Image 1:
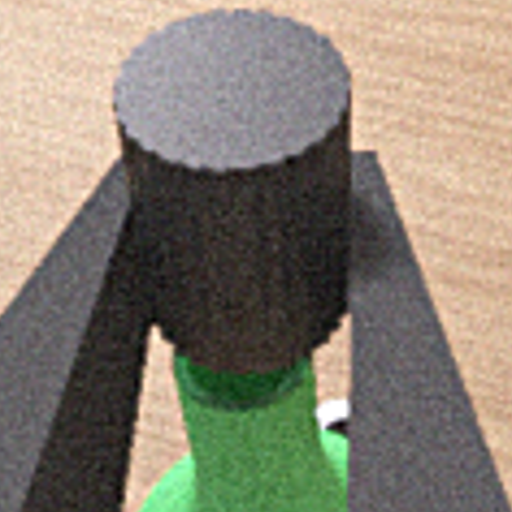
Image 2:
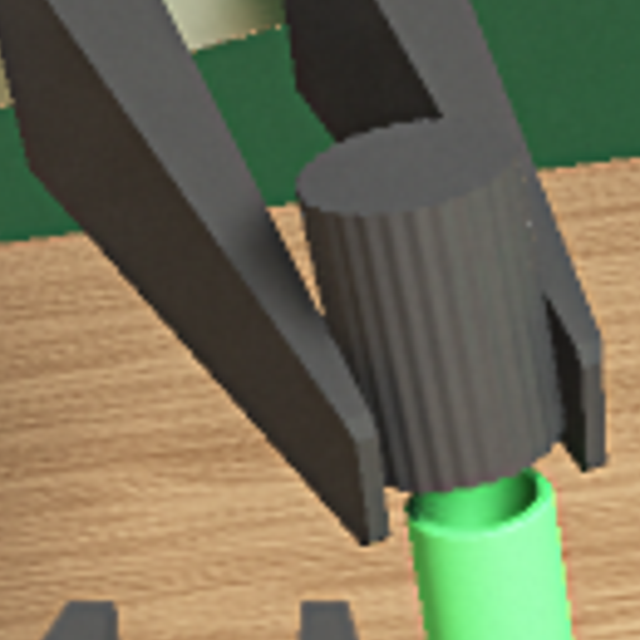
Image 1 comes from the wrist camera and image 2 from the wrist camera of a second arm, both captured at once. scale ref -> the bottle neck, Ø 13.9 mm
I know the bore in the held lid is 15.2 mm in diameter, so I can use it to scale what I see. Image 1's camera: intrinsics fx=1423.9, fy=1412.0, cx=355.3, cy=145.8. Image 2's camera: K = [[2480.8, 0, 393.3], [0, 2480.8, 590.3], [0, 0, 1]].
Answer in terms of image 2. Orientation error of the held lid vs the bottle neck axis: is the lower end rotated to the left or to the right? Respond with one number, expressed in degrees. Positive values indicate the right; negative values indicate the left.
2
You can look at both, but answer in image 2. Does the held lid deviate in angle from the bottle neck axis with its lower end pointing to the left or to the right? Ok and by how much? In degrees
2° right
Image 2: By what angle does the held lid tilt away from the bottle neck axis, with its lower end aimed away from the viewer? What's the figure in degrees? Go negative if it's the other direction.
1
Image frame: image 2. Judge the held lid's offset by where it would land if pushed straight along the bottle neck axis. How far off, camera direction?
1.8 mm too close to the camera.
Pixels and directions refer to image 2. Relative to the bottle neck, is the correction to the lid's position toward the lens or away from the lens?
Away from the lens
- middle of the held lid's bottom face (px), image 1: (249, 291)
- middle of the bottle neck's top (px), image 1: (241, 351)
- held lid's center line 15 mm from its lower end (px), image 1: (240, 183)
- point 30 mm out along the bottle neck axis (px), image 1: (207, 135)
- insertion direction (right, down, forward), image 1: [0.04, 0.70, 0.71]
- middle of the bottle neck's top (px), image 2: (477, 496)
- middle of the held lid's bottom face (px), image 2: (459, 437)
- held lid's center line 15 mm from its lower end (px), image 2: (430, 289)
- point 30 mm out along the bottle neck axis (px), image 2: (433, 199)
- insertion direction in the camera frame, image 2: [0.15, 0.84, 0.52]
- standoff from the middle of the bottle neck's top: 7.5 mm
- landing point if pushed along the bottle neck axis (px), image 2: (469, 508)
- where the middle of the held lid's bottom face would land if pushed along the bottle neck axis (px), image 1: (256, 338)
